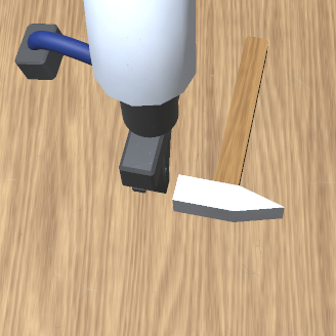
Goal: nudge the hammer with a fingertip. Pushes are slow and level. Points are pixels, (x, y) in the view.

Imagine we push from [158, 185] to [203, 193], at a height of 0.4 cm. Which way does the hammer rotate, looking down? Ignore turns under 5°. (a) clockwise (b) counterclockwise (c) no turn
c
